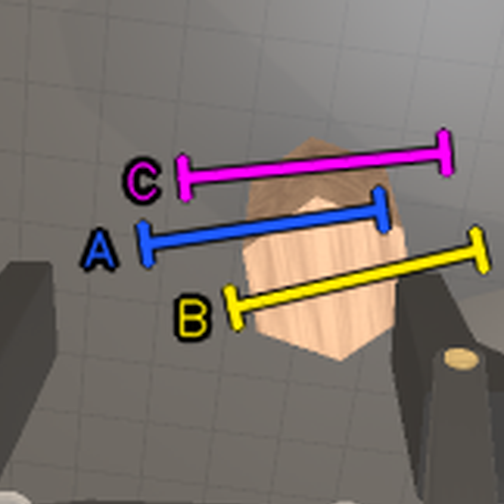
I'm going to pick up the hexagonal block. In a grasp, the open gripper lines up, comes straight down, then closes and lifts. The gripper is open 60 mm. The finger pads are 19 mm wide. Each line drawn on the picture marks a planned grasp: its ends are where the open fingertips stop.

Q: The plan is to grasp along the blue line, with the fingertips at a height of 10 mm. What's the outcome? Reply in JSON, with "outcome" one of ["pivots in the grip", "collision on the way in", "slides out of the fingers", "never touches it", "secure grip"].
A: {"outcome": "collision on the way in"}
